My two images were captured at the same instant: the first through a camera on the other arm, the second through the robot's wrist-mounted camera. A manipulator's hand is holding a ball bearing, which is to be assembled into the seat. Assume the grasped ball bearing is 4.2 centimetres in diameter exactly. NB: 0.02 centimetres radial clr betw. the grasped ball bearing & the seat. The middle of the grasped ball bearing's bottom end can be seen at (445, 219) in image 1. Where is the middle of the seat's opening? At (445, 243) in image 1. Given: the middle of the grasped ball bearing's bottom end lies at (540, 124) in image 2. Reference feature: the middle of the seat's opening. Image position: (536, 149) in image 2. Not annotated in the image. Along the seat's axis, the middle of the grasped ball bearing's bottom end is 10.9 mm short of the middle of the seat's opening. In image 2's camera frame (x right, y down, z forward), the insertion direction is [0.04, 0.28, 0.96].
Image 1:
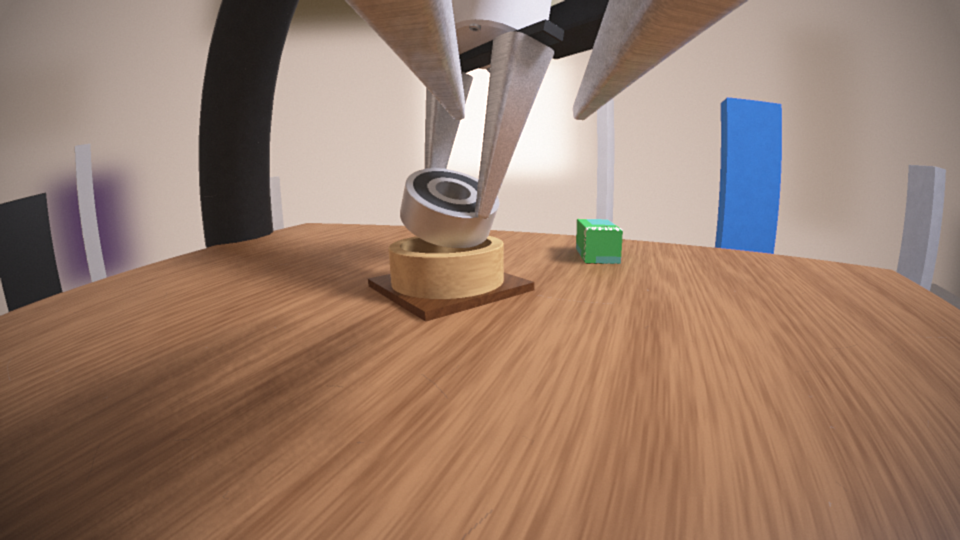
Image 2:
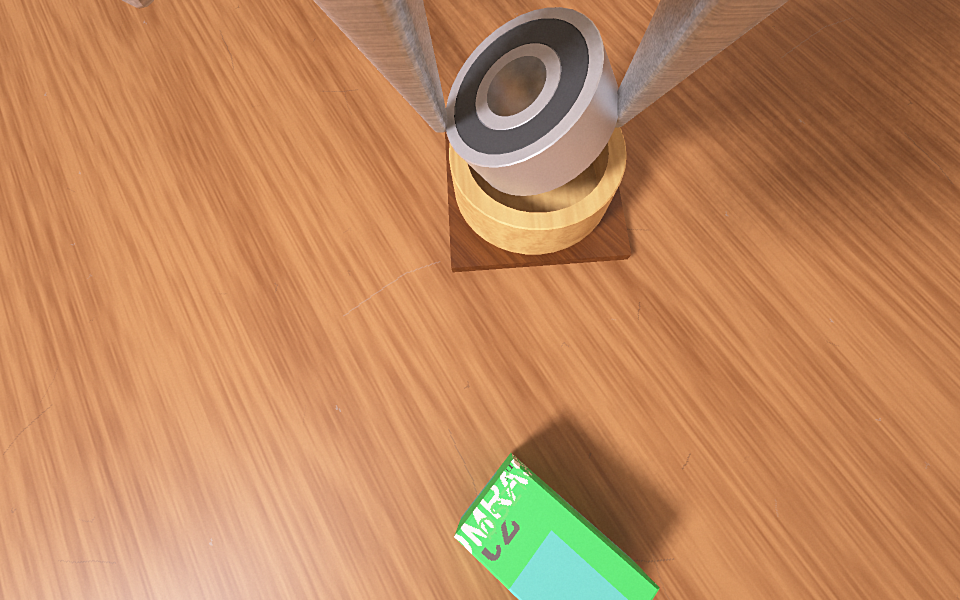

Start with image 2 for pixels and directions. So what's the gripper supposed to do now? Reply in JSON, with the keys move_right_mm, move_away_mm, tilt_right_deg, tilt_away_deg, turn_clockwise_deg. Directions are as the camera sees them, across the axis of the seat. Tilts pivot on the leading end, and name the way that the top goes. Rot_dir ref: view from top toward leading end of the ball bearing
{"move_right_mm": 0.0, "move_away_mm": 0.2, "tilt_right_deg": 28, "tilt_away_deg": 7, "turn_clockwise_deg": 0}
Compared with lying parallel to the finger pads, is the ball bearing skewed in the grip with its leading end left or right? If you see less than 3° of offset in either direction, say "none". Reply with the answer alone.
right
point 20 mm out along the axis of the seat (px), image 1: (444, 199)
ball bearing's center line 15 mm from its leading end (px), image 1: (452, 191)
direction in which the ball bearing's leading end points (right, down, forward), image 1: [-0.26, 0.74, 0.61]
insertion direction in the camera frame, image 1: [0.02, 0.96, 0.28]
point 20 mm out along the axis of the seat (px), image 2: (544, 98)
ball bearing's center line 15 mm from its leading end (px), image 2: (516, 87)
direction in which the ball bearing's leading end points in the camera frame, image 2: [0.51, 0.22, 0.83]
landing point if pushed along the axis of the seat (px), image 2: (536, 149)
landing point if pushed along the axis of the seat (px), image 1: (446, 243)
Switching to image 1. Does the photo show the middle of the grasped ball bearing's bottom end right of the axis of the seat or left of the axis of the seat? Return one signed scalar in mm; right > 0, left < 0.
0
